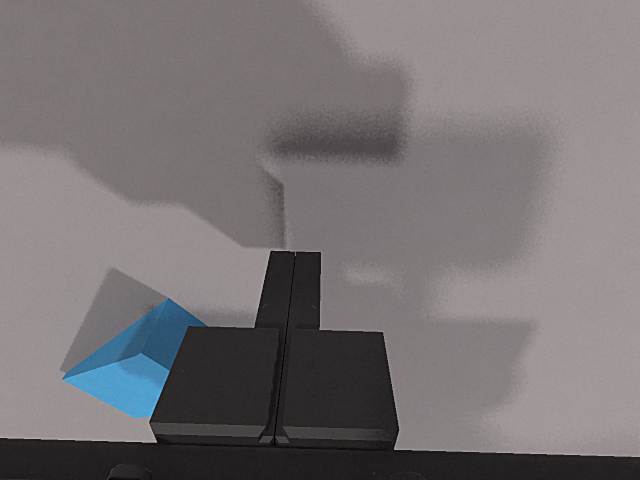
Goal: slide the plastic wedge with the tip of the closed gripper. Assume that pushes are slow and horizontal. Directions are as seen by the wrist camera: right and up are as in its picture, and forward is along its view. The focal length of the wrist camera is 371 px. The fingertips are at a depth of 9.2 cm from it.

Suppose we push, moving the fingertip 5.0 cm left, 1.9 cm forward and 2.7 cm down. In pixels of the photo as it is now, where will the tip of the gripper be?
(133, 363)

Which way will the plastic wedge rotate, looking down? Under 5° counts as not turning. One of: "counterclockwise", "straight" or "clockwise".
counterclockwise
